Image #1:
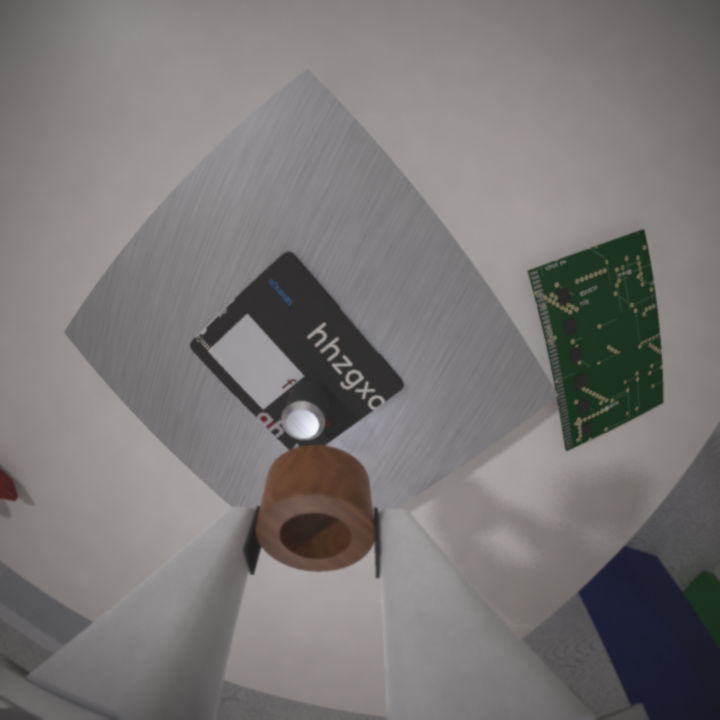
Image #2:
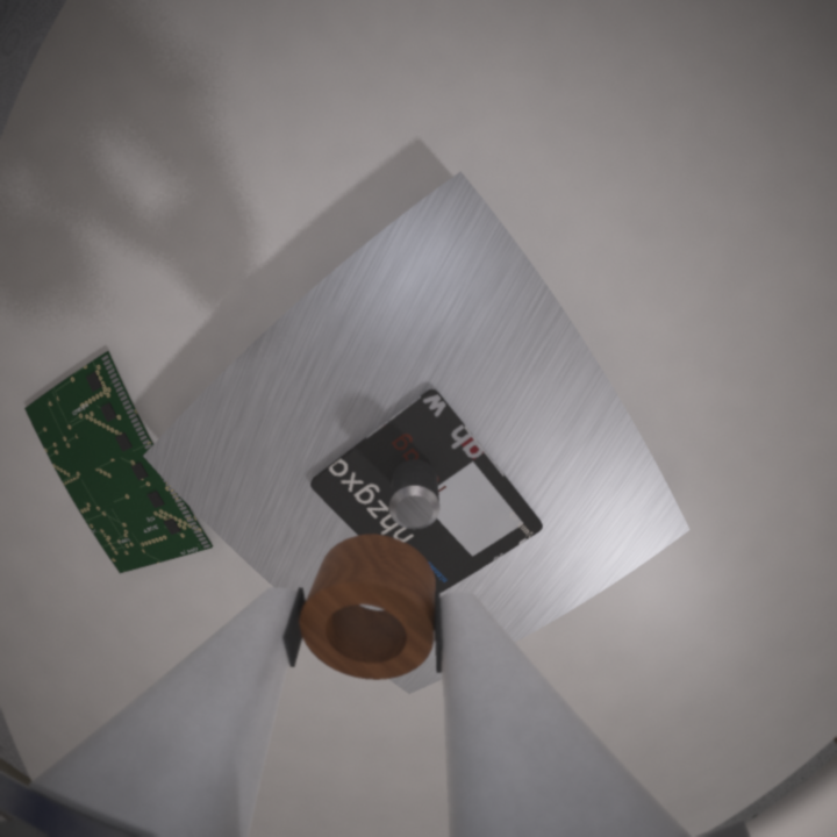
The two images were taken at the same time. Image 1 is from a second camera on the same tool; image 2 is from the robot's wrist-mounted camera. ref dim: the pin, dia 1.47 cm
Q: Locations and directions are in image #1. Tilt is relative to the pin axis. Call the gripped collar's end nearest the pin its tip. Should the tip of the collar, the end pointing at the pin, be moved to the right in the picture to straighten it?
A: Yes
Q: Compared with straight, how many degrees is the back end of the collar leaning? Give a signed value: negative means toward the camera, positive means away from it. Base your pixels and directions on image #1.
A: +3°
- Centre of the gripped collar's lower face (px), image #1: [318, 485]
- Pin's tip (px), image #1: [302, 424]
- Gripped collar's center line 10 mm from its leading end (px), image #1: [316, 513]
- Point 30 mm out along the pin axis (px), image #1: [287, 478]
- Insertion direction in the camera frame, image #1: [0.00, -0.34, 0.94]
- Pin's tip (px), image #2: [414, 511]
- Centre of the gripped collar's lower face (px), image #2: [376, 583]
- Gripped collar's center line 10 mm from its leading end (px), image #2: [370, 611]
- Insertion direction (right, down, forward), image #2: [0.00, -0.34, 0.94]
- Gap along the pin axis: 0.0324 m
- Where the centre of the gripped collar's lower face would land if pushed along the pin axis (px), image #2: [385, 510]
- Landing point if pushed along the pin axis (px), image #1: [327, 424]
